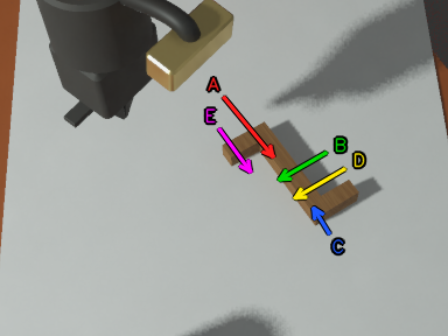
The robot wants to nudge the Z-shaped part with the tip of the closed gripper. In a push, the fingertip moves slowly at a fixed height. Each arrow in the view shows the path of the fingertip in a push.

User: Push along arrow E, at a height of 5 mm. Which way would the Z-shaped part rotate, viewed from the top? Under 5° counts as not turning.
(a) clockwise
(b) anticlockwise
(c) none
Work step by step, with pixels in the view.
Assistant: The push goes from (219, 129) to (250, 171).
In the view, it goes mostly down.
The center of mass is at (289, 172).
The push's line passes left of the center of mass.
Pushing down, left of the center of mass, turns it counterclockwise.
Answer: b
